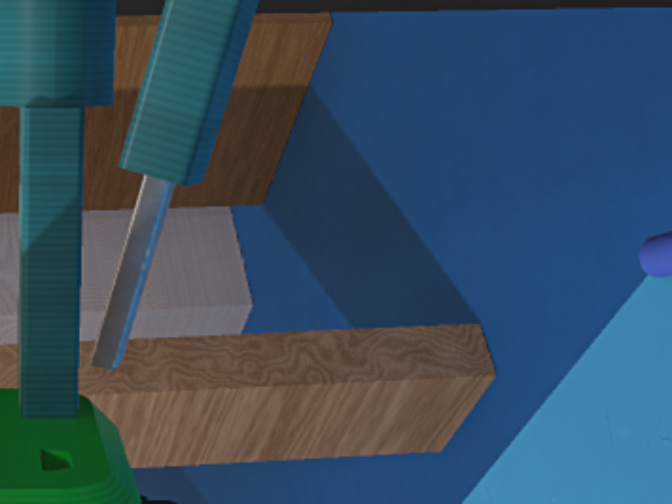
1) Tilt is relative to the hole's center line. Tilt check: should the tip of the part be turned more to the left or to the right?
right
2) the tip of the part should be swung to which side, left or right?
right
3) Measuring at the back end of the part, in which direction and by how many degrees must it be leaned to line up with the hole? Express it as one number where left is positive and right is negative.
+15°
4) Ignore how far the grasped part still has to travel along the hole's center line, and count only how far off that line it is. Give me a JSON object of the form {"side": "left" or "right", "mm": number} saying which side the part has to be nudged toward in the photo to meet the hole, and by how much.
{"side": "left", "mm": 3.3}
